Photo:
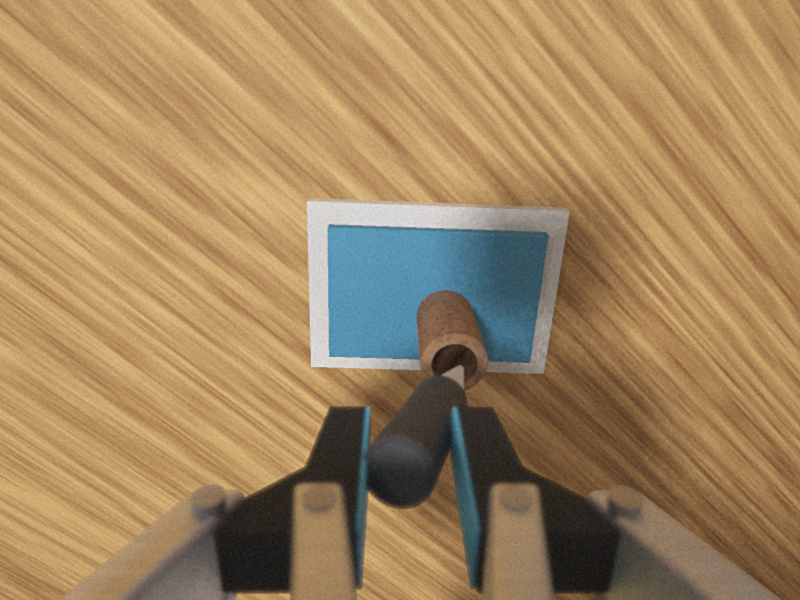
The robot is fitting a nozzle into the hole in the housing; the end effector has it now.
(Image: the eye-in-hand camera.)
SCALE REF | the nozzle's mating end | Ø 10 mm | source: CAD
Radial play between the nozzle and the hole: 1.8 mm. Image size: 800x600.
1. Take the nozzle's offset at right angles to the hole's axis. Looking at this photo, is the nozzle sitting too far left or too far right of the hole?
It's sitting too far right.

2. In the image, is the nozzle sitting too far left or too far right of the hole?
Right

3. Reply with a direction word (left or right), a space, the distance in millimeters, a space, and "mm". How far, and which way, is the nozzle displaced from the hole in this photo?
right 1.3 mm

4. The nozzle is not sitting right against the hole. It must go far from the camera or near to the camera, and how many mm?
Far from the camera, by 1.9 mm.

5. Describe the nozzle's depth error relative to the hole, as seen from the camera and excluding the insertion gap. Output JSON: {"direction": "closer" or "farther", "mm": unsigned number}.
{"direction": "closer", "mm": 1.9}

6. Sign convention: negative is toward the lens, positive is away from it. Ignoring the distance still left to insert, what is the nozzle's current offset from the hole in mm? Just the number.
-1.9

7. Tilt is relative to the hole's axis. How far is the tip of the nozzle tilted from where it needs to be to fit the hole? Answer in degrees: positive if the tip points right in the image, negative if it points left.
+11°

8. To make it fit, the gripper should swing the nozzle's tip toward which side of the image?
Left

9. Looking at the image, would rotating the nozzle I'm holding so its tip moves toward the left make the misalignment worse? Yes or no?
No

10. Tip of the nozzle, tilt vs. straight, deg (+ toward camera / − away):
-18°

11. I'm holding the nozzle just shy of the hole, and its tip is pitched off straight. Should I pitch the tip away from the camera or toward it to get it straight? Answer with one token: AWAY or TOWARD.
TOWARD

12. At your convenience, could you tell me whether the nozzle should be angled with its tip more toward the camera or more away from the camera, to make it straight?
Toward
